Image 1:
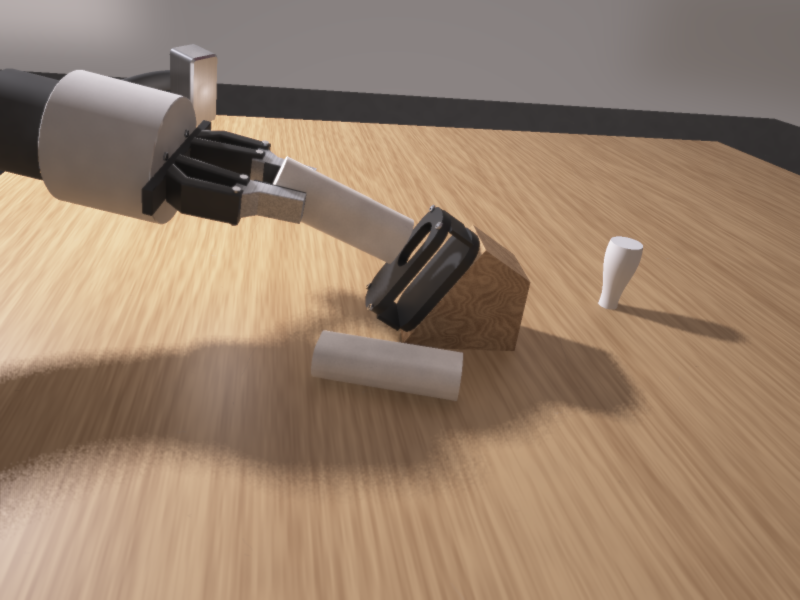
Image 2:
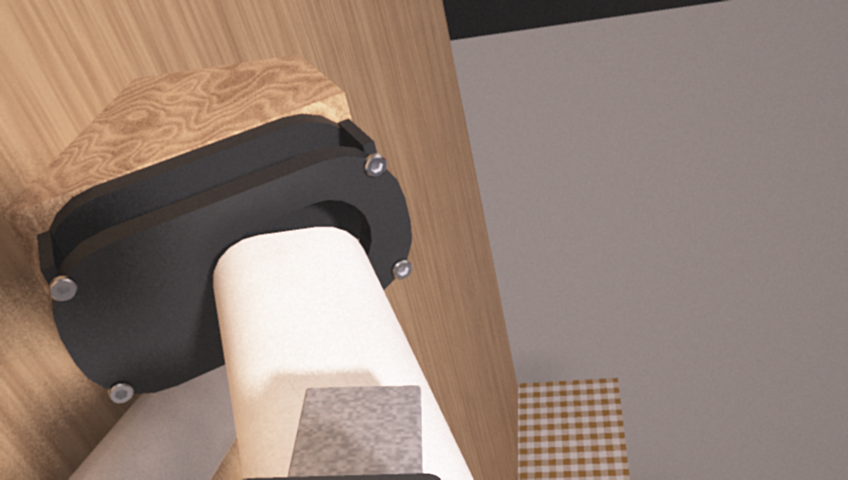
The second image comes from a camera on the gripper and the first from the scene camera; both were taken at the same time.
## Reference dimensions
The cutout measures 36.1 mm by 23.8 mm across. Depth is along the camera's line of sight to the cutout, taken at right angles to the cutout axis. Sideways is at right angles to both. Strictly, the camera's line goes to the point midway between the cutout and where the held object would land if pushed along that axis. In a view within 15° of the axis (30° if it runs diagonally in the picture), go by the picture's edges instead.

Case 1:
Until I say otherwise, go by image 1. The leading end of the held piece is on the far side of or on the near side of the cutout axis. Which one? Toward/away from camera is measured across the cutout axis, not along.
Far side

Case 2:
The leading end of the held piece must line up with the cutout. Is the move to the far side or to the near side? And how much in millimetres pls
3 mm to the near side

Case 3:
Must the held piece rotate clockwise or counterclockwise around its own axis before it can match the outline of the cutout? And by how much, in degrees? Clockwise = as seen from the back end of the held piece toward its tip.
12 degrees counterclockwise

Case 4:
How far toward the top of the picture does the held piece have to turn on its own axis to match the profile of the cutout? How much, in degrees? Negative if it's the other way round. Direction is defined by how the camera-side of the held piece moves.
12

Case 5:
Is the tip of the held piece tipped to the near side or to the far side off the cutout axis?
Near side

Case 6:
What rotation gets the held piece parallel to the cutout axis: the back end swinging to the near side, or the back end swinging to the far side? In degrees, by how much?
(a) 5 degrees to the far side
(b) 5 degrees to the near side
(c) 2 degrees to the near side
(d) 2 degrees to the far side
c

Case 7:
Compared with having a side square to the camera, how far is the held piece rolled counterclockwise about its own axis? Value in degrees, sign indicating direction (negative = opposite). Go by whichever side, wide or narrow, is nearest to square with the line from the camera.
-31

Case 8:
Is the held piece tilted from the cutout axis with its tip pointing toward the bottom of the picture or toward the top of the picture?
Up

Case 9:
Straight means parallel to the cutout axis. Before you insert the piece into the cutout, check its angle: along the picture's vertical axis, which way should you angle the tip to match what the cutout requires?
Down

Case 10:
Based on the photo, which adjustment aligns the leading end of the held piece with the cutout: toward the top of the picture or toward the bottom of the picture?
Up
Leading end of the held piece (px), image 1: (400, 241)
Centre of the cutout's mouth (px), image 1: (414, 244)
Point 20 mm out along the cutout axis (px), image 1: (390, 227)
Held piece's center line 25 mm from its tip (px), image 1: (367, 225)
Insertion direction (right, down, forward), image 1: [0.79, 0.50, 0.35]
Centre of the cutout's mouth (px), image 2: (301, 256)
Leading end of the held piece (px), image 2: (291, 274)
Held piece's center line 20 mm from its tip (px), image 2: (307, 325)
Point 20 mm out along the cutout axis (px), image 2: (329, 297)
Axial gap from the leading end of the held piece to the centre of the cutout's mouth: 8 mm
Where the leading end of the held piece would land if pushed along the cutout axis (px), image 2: (281, 258)
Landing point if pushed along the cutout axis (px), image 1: (410, 248)

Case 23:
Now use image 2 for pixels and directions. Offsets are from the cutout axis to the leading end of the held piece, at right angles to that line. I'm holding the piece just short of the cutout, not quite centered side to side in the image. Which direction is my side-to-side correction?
Rightward.

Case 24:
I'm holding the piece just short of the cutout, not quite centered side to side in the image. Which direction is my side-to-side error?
Leftward.
